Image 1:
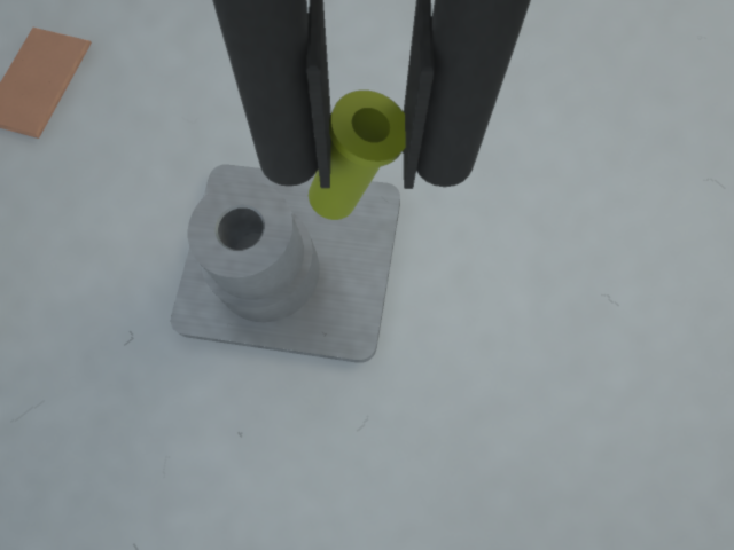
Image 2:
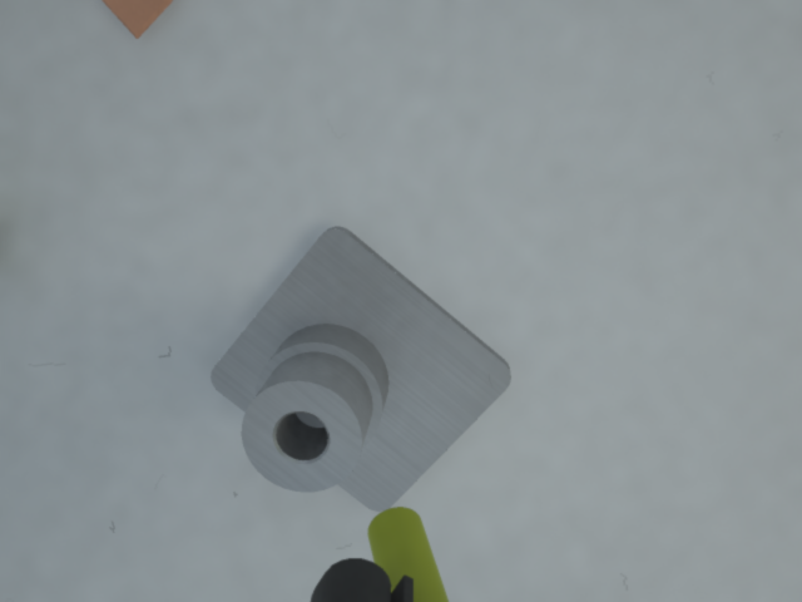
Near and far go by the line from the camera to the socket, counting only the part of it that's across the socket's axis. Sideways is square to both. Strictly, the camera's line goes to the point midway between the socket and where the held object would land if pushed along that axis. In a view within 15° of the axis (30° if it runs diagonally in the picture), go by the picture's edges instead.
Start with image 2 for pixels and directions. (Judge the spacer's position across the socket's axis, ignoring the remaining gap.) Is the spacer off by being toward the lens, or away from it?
Away from the lens, 4.5 mm.

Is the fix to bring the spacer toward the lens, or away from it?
Toward the lens, 4.5 mm.

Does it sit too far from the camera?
Yes.

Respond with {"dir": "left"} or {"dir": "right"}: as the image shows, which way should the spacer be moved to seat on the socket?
{"dir": "left"}

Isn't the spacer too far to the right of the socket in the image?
Yes

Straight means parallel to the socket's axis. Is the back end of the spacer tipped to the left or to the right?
right

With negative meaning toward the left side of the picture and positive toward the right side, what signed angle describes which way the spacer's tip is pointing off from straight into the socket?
-20°

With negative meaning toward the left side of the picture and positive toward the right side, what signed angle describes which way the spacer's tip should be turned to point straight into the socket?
+20°

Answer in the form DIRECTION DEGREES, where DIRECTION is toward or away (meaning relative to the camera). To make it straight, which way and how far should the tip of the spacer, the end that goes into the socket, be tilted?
away 5
